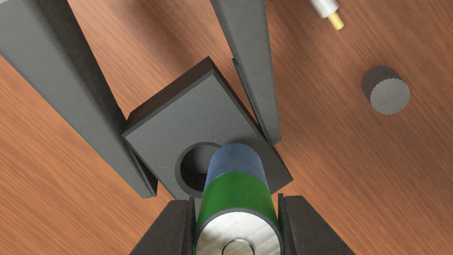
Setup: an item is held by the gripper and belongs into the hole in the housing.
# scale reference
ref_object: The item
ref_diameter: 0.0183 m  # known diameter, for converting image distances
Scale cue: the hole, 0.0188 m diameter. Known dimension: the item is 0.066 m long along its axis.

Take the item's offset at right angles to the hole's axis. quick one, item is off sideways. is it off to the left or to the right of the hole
to the right
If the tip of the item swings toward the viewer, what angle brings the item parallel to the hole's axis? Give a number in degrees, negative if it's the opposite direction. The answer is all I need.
10
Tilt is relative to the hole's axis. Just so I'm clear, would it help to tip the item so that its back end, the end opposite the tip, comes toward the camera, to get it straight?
No
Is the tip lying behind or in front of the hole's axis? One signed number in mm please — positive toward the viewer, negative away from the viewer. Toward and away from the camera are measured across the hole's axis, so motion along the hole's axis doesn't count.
3.1
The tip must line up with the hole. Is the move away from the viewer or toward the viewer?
away
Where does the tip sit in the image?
(235, 169)
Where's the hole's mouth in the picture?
(205, 171)
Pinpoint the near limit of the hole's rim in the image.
(200, 147)
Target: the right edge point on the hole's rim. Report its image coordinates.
(230, 165)
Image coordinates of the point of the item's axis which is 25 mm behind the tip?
(236, 190)
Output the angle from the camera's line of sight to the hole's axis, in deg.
24°
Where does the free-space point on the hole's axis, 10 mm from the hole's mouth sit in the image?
(207, 182)
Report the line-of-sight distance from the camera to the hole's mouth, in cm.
16.0 cm
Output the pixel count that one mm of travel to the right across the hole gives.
2.7
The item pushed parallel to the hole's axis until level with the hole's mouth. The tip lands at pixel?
(232, 157)
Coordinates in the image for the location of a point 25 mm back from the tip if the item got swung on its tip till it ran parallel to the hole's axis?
(245, 203)
